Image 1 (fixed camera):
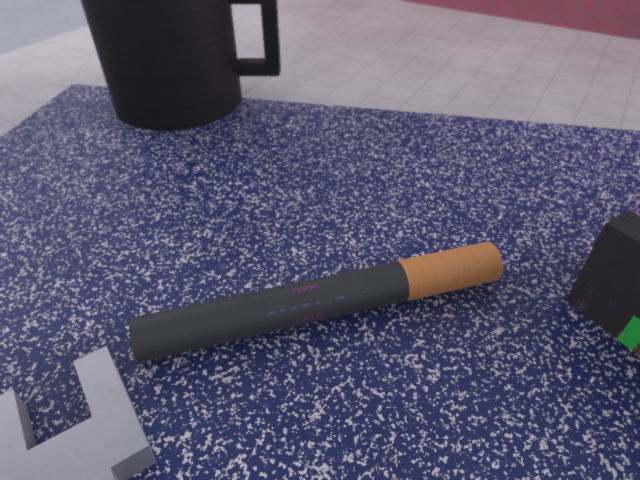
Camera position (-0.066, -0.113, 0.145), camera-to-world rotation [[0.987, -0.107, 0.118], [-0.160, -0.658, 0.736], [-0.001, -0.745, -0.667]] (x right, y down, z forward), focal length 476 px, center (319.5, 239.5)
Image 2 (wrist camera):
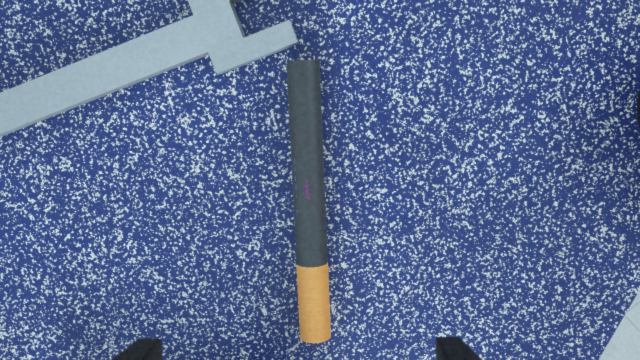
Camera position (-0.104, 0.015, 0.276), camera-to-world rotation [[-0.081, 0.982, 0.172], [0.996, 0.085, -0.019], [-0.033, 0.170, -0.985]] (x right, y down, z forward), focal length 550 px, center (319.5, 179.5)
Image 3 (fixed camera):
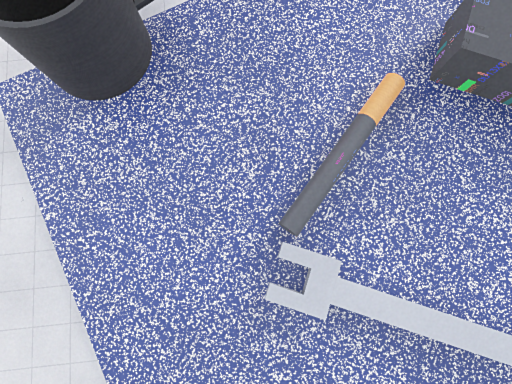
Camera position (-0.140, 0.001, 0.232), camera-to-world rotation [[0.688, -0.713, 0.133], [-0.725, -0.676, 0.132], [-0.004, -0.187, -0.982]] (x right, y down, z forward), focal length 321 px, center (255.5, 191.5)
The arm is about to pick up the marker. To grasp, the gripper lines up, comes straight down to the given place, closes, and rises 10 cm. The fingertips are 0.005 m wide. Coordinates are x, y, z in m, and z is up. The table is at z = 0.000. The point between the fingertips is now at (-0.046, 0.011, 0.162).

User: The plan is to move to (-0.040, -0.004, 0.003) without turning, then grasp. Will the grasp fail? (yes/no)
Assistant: no

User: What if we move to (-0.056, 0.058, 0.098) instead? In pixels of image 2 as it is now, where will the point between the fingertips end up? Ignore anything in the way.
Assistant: (457, 241)

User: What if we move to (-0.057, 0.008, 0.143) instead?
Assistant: (297, 272)

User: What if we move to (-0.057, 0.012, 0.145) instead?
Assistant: (311, 276)

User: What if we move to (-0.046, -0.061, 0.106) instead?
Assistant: (91, 247)
